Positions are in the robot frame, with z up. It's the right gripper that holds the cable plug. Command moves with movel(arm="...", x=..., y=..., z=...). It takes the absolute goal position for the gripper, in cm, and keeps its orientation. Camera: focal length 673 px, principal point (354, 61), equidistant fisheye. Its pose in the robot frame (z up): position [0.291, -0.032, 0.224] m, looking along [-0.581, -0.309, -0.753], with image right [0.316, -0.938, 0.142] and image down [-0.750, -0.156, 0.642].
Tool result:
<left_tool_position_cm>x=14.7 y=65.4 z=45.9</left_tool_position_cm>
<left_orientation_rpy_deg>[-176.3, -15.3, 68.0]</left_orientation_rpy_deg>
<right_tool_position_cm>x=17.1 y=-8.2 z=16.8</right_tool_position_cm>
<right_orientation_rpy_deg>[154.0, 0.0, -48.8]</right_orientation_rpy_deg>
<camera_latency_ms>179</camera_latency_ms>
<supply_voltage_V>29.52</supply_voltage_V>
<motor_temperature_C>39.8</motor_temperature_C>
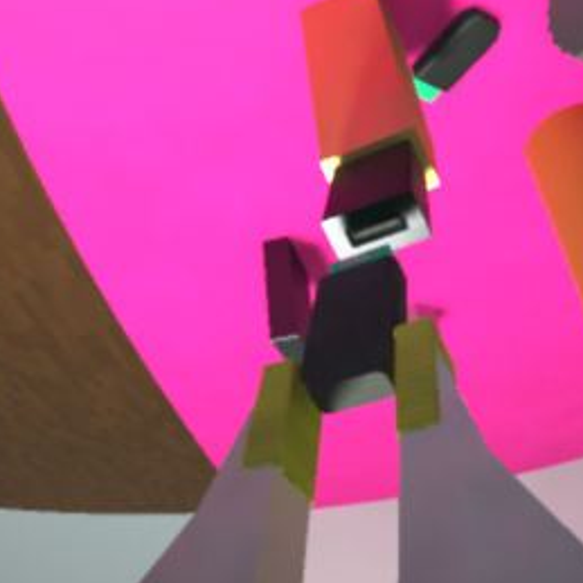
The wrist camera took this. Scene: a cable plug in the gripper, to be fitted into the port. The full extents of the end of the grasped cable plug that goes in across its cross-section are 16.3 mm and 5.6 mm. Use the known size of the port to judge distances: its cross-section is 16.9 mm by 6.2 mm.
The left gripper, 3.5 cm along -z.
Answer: movel(arm="left", x=14.7, y=65.4, z=42.4)
